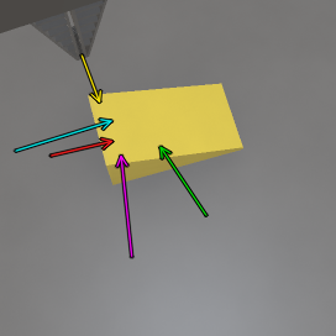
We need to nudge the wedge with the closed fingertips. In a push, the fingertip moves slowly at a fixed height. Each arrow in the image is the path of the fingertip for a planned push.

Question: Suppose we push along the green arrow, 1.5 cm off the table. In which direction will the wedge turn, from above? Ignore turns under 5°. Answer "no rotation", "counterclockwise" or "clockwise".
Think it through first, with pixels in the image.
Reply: The push goes from (206, 215) to (160, 147).
In the image, it goes mostly up.
The center of mass is at (149, 131).
The push's line passes through the center of mass.
Pushing up, through the center of mass, slides it with almost no turn.
Answer: no rotation
